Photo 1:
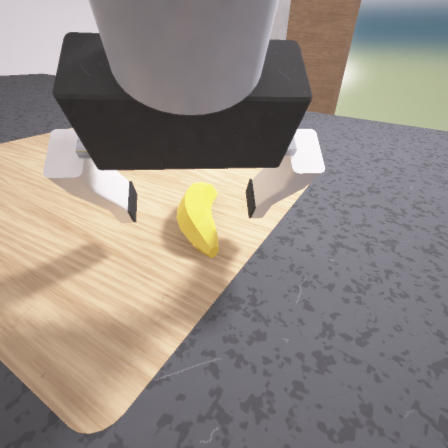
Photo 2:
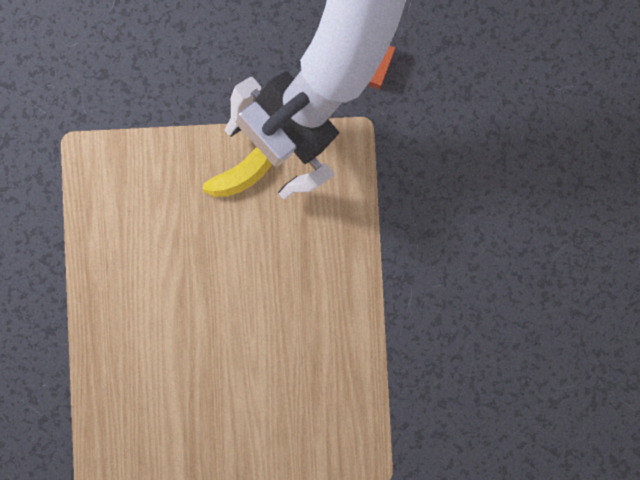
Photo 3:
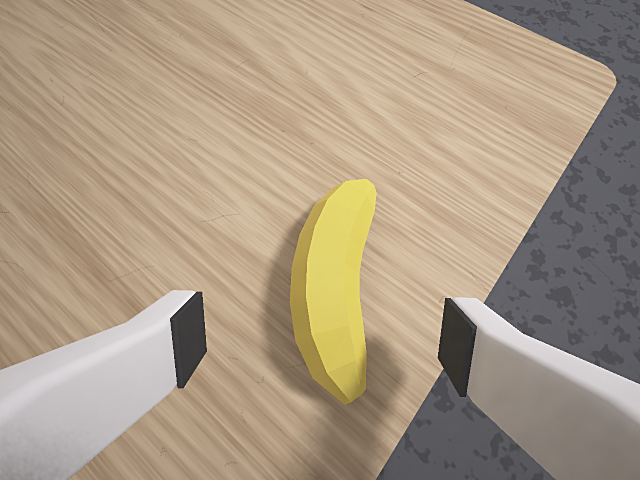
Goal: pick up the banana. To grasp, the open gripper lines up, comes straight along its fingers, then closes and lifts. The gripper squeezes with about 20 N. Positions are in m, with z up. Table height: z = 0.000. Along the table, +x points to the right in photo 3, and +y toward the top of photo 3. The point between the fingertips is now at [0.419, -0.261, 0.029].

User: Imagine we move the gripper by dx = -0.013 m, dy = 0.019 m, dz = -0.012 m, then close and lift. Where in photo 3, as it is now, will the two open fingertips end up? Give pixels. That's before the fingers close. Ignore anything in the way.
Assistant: [190, 275] and [390, 280]

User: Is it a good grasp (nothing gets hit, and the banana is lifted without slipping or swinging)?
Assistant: Yes.
